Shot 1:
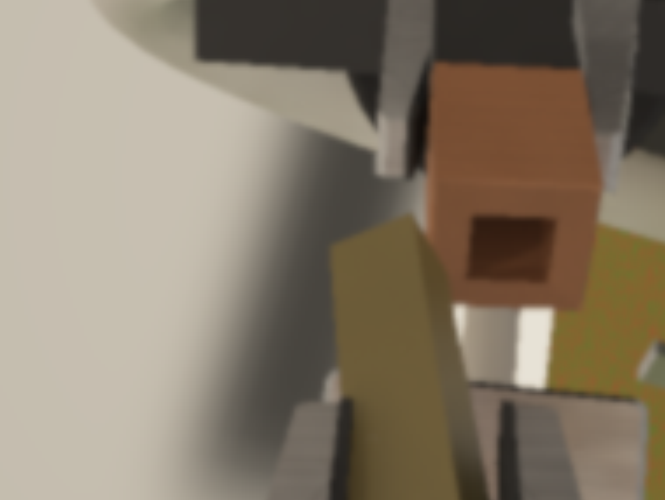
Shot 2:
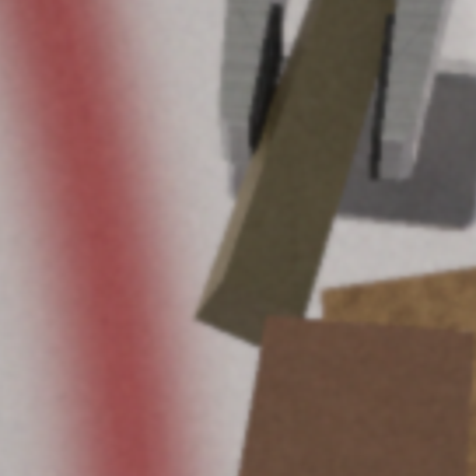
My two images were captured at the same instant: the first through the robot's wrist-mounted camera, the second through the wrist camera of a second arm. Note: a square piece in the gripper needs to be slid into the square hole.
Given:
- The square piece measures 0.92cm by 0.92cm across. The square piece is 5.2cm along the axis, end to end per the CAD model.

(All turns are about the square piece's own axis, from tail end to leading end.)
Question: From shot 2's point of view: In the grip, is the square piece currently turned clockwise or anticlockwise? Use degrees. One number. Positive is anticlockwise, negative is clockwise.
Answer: -24
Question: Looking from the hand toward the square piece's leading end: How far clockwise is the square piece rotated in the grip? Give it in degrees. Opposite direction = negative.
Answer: -24
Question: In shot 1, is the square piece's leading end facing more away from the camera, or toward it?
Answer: away
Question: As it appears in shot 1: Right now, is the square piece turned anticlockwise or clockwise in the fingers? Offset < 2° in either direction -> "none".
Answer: anticlockwise
